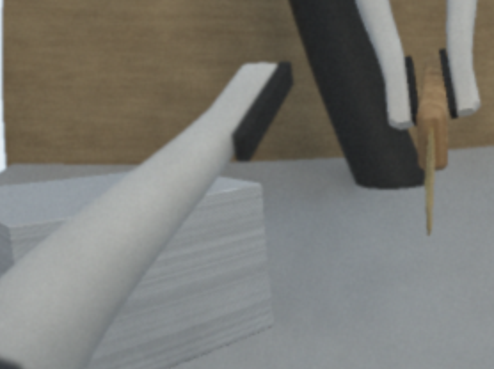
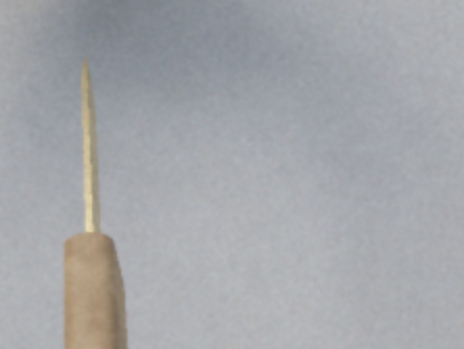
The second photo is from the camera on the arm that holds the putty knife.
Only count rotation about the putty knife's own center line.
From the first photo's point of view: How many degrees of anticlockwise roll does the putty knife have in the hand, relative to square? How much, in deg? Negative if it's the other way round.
-11
